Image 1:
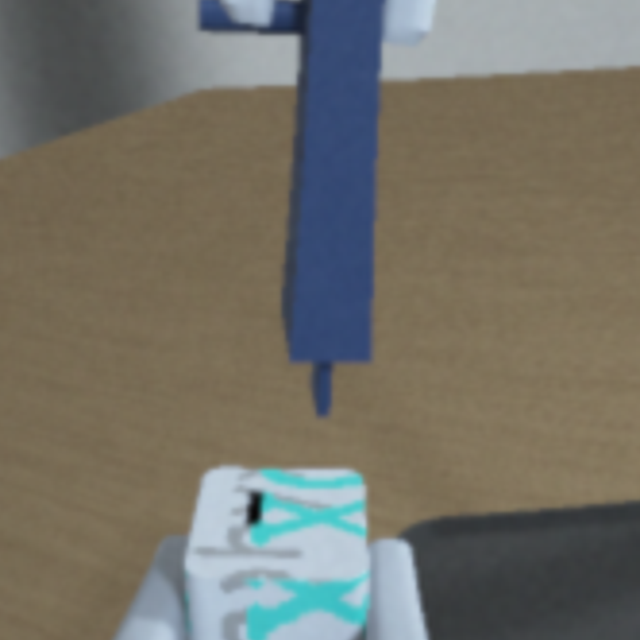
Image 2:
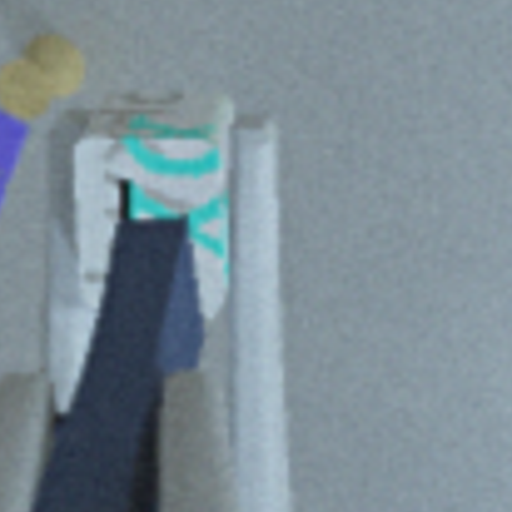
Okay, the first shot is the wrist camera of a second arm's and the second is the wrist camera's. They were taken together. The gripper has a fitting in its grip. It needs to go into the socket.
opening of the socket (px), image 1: (254,507)
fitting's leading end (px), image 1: (320,402)
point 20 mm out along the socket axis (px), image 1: (251,314)
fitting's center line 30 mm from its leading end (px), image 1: (336,83)
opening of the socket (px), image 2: (125,208)
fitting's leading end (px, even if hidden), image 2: (167,250)
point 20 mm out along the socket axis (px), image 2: (91,286)
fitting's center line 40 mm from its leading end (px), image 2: (120,457)
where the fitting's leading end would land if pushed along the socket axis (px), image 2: (182,208)
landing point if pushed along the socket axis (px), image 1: (320,507)
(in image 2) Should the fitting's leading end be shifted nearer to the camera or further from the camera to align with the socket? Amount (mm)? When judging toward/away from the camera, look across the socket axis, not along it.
further, 2 mm
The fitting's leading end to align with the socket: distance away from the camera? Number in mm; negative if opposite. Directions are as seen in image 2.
2
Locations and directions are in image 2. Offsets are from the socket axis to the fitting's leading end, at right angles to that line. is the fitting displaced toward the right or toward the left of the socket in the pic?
toward the right
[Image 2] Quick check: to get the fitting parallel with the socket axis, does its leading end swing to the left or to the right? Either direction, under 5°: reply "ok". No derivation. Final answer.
ok
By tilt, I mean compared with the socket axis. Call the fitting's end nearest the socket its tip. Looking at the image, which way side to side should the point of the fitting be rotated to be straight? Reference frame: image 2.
Right
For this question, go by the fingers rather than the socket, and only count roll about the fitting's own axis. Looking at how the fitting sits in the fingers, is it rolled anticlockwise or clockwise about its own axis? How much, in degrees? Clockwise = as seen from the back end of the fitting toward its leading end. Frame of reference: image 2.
anticlockwise, 6°
